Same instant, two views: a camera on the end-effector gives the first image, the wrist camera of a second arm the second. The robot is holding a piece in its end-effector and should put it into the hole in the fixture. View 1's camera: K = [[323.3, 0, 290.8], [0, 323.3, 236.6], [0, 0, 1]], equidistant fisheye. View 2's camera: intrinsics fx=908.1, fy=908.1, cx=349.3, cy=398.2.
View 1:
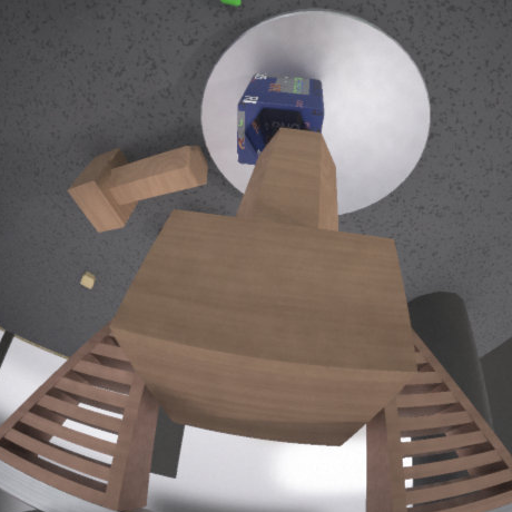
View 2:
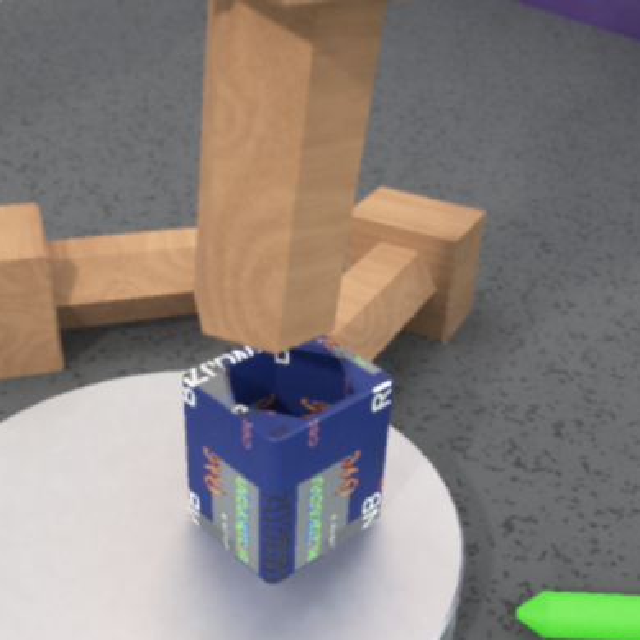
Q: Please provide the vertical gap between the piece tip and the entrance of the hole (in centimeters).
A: 1.7
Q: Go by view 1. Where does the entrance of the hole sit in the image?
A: (278, 137)
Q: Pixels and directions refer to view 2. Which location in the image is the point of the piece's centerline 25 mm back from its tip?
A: (275, 189)
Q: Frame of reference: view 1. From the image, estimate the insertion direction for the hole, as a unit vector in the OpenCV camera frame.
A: [0.05, -0.71, 0.70]
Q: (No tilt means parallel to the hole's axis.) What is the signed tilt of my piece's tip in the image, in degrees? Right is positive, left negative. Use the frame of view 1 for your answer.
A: 3°
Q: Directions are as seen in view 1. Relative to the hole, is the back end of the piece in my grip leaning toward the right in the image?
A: No
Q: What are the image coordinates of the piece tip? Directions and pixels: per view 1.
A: (297, 159)
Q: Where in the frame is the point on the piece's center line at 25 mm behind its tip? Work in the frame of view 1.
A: (290, 198)
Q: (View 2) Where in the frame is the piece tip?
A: (262, 317)
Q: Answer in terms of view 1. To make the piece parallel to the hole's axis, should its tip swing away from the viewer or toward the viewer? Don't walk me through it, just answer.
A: Toward
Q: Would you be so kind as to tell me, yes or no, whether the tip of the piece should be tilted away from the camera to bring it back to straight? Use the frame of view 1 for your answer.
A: No
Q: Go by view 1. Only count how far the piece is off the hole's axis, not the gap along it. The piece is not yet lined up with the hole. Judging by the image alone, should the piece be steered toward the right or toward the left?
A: Toward the left
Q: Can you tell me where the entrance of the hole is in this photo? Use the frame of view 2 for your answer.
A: (289, 375)
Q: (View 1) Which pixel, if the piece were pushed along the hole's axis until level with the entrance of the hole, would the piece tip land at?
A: (299, 137)
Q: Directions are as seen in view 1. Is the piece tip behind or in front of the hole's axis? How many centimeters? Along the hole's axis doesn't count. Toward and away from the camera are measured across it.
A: 0.1 cm in front
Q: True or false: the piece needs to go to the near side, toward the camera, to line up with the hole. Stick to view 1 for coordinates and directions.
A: False
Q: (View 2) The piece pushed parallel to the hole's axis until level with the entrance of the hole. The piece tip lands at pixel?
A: (261, 393)
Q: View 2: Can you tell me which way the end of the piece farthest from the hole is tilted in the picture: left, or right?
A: Right
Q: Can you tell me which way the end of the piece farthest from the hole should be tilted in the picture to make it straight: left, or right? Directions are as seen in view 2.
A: Left
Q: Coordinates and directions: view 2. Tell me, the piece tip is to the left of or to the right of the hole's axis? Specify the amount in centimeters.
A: 0.5 cm left
